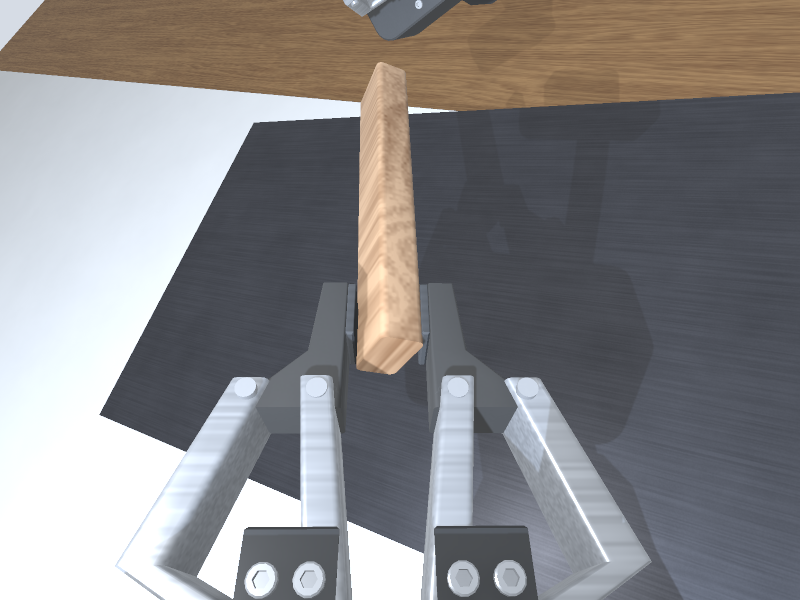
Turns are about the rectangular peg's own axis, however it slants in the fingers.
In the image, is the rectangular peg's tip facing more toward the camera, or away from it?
Away
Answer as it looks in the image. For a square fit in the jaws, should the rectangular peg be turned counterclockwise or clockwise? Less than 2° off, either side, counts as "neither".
Counterclockwise
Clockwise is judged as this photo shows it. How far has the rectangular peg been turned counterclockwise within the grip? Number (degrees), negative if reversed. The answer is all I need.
-22
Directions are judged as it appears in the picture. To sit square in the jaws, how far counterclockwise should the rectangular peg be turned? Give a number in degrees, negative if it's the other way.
22
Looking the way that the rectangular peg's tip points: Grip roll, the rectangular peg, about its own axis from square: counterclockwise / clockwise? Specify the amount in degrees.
22° clockwise
